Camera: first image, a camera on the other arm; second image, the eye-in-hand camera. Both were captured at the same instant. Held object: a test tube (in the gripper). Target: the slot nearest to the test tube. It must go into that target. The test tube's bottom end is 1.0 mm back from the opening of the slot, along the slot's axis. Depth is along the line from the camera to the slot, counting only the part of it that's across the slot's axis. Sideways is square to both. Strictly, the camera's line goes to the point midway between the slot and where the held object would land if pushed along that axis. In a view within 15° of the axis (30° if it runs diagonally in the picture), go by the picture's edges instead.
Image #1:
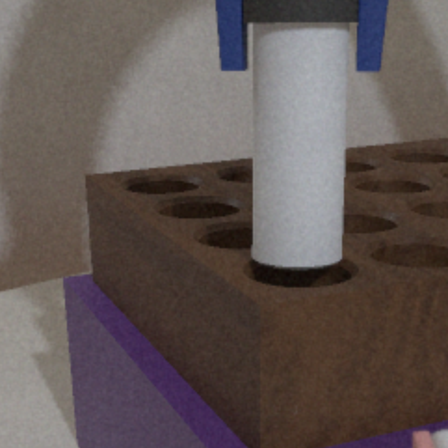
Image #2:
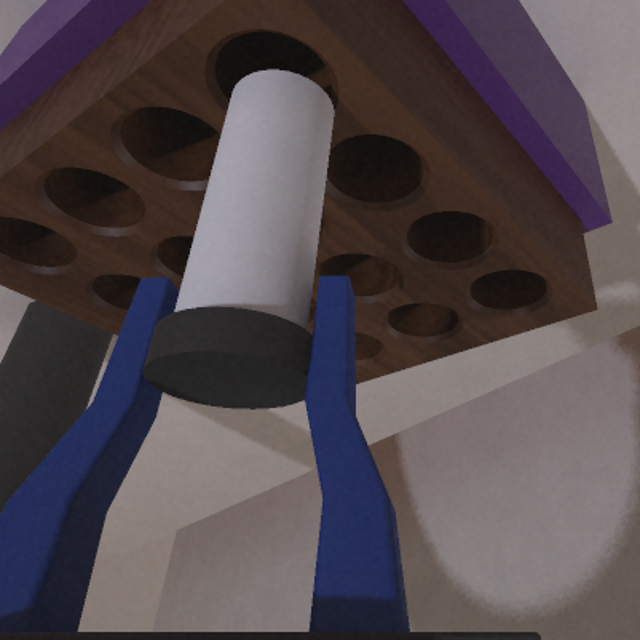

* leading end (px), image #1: (296, 259)
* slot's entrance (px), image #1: (300, 269)
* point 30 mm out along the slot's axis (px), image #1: (301, 165)
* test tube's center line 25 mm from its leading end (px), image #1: (298, 174)
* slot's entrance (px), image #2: (273, 86)
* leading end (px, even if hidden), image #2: (284, 106)
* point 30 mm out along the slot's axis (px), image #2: (250, 172)
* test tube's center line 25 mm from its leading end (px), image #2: (269, 181)
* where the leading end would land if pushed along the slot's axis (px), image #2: (284, 103)
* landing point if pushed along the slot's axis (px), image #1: (296, 262)
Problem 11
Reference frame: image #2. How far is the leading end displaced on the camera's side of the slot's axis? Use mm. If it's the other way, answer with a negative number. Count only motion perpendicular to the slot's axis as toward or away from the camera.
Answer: -4.5
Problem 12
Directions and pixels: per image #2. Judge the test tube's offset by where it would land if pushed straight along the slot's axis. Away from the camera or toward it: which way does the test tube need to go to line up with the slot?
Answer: toward
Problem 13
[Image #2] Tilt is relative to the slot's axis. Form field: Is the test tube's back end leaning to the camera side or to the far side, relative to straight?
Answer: The back end leans 4° to the far side.
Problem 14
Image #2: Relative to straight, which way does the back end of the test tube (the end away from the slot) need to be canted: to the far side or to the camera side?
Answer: Camera side
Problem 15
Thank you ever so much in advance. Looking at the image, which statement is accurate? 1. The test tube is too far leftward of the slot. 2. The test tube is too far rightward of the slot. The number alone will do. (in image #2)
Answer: 2
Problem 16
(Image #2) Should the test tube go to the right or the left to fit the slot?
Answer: It should go to the left.
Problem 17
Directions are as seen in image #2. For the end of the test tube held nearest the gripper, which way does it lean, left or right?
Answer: right
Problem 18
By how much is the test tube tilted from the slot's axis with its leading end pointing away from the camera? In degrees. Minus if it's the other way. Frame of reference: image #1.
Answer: -4
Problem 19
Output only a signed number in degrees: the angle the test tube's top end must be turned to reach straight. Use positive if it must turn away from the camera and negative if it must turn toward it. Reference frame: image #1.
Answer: -4
